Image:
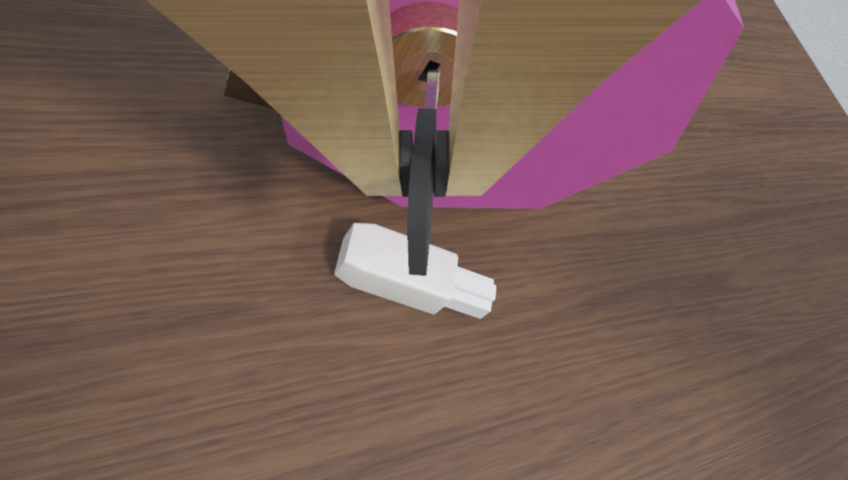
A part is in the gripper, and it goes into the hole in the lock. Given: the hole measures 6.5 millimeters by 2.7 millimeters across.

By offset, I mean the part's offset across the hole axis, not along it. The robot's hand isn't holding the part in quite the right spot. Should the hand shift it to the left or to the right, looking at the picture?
It should shift it to the left.
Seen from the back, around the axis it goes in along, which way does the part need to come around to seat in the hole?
Clockwise
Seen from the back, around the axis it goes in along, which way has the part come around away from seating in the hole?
Counterclockwise
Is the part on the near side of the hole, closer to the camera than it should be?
Yes
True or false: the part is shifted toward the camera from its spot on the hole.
True
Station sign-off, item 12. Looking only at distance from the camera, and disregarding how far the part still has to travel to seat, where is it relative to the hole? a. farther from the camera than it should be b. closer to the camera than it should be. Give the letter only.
b
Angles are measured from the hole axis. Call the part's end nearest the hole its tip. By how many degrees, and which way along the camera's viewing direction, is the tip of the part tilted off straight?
3° away from the camera
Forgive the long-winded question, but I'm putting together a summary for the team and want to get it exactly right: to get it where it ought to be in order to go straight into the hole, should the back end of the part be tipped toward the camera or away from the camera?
Away
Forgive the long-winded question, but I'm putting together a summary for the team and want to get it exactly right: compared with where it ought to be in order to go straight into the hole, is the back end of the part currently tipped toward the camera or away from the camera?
Toward
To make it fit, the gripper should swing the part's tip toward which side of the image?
Left
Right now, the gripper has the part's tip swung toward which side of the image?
Right
